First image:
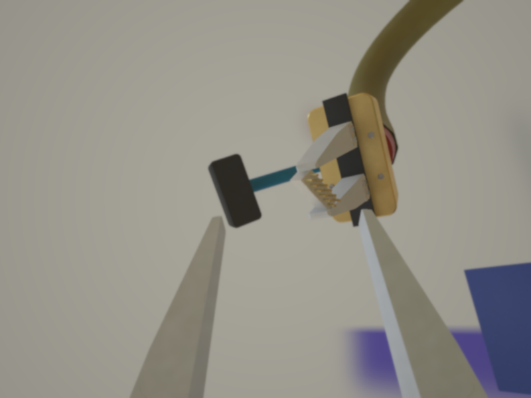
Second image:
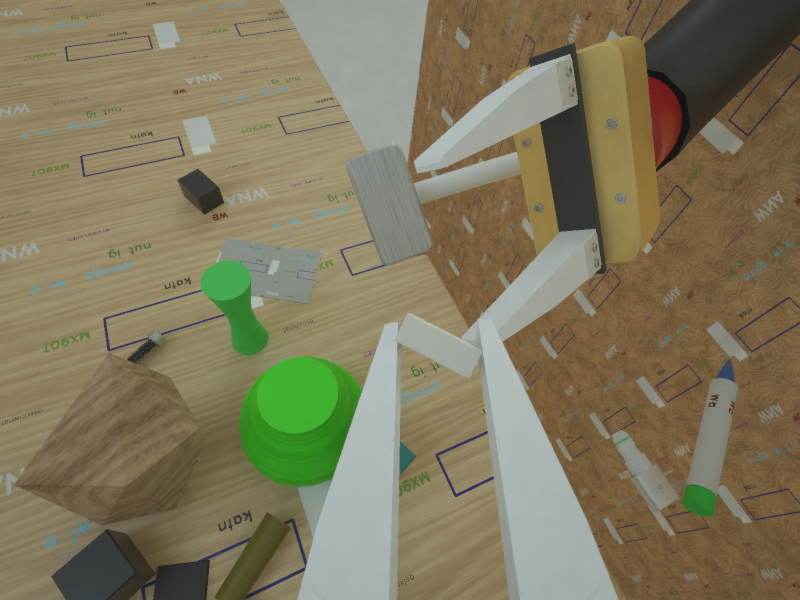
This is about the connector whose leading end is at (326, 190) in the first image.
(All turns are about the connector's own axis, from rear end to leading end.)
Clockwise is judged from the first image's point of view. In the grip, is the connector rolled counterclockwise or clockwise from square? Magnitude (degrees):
29.6 degrees counterclockwise
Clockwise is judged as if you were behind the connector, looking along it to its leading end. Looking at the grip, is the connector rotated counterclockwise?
No
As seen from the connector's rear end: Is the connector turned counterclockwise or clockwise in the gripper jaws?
Clockwise
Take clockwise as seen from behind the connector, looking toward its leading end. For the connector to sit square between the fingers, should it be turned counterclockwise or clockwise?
Counterclockwise
